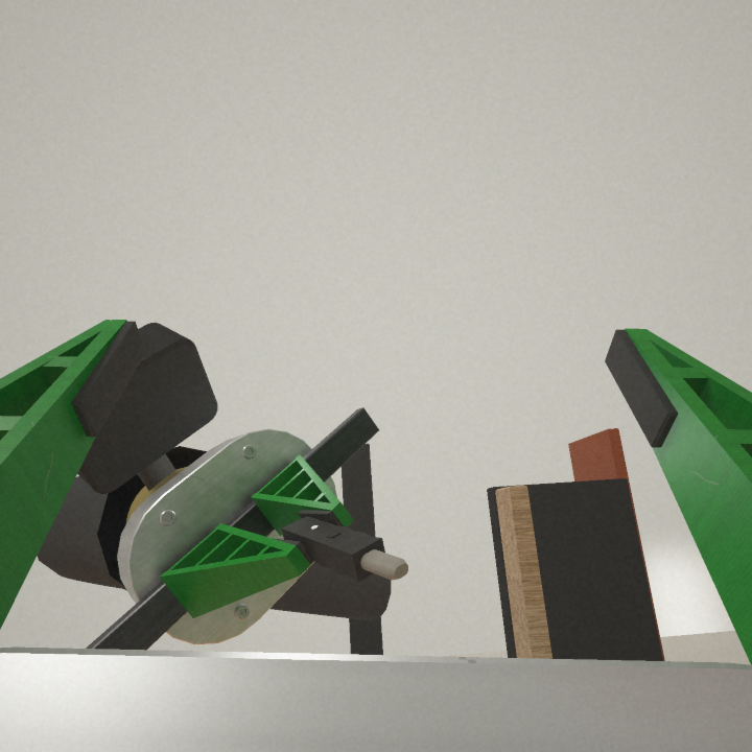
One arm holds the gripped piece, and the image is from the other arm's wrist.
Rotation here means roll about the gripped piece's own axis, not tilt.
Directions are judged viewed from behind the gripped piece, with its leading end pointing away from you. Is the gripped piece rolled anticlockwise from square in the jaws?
Yes
